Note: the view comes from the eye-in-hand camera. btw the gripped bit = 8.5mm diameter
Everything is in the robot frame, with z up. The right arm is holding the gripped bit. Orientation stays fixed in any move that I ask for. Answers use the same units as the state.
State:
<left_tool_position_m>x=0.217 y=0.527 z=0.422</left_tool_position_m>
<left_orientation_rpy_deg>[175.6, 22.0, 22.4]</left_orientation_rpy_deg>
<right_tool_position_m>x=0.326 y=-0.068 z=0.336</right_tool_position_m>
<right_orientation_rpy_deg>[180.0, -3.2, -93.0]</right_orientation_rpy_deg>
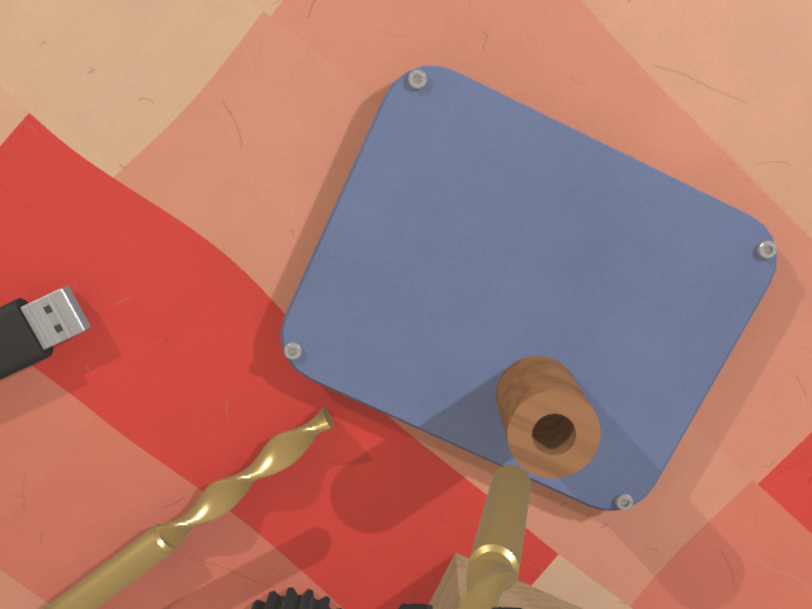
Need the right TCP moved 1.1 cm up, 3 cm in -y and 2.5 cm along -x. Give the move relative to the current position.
x=-0.025 y=-0.030 z=0.011
